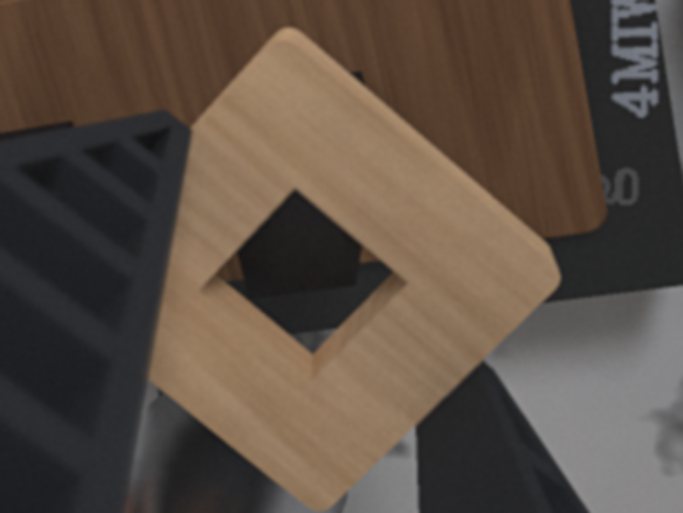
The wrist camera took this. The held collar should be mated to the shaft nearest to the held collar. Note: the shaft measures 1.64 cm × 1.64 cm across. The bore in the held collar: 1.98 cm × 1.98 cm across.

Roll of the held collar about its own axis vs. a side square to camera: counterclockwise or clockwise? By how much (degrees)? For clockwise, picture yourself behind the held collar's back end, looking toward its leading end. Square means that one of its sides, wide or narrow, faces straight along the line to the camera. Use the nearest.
clockwise, 34°
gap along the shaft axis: 6.6 mm
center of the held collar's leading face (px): (305, 263)
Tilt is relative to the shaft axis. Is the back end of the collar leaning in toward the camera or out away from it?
toward
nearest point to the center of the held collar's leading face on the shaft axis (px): (281, 267)
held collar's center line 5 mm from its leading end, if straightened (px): (300, 282)
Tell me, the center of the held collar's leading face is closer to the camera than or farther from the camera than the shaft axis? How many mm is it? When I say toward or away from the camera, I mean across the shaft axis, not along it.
closer, 1.8 mm
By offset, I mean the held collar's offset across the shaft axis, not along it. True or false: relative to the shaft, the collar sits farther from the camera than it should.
False
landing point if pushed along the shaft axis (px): (312, 239)
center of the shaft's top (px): (289, 243)
